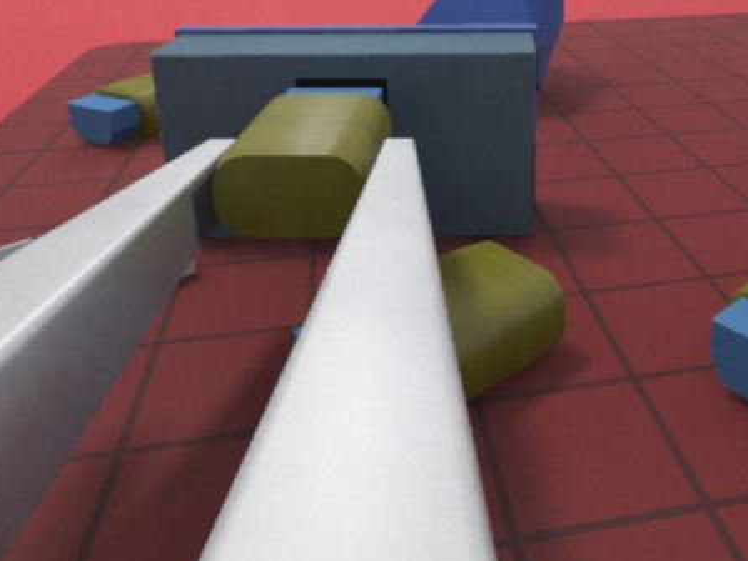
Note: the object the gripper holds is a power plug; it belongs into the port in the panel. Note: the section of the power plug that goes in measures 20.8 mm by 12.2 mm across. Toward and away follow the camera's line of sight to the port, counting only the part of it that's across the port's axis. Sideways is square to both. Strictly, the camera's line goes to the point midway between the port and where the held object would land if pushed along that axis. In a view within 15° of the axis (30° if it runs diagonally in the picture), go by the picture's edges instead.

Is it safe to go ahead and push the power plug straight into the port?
Yes. It's lined up and straight, so push it straight in.
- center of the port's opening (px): (342,104)
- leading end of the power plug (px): (337,113)
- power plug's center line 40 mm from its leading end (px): (293,187)
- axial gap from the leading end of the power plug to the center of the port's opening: 0.63 cm
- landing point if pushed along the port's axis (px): (342,104)
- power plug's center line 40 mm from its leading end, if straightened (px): (294,187)
